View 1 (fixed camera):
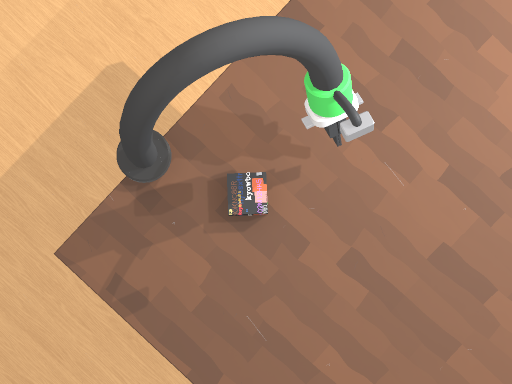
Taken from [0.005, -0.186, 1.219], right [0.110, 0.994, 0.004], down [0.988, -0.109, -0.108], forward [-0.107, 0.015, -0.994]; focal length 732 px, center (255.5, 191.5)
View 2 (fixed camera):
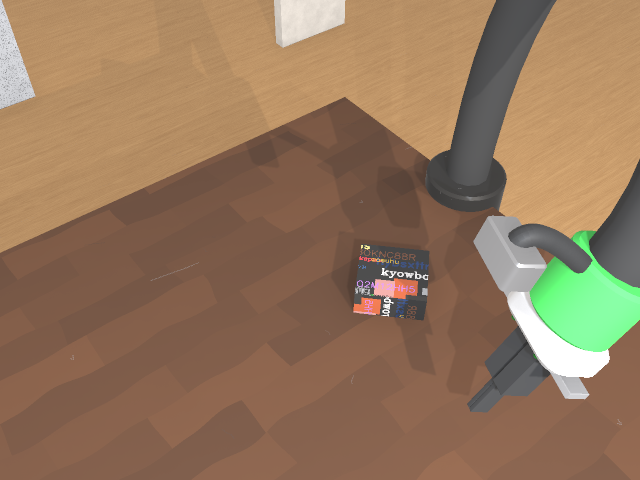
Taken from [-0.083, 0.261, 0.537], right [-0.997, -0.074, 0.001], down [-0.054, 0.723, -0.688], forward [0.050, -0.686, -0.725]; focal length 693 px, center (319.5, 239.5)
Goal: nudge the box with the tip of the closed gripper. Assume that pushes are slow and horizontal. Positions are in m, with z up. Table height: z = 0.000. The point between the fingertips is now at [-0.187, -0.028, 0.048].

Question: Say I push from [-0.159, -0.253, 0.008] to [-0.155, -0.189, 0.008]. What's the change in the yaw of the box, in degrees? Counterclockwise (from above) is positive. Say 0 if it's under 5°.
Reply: -26
